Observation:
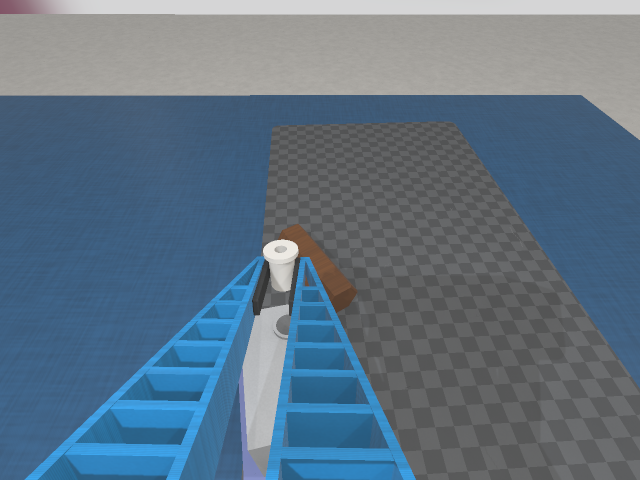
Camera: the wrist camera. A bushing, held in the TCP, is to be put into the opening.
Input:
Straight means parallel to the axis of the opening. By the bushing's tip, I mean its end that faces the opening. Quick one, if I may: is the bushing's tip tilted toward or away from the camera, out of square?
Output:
Toward
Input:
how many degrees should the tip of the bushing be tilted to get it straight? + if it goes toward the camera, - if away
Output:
-13°
